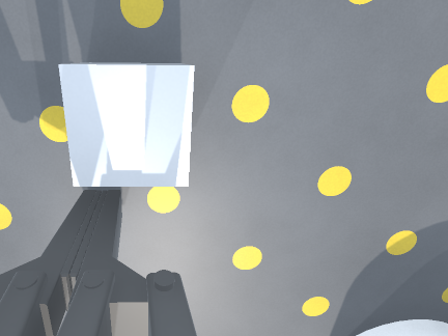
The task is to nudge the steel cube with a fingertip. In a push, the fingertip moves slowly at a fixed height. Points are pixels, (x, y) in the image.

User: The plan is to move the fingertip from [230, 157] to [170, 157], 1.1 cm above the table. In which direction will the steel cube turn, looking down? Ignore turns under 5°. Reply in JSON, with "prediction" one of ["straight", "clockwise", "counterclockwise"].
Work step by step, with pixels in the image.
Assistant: In the image, it goes mostly left.
The center of mass is at [133, 117].
The push's line passes below the center of mass.
Pushing left, below the center of mass, turns it clockwise.
Answer: {"prediction": "clockwise"}
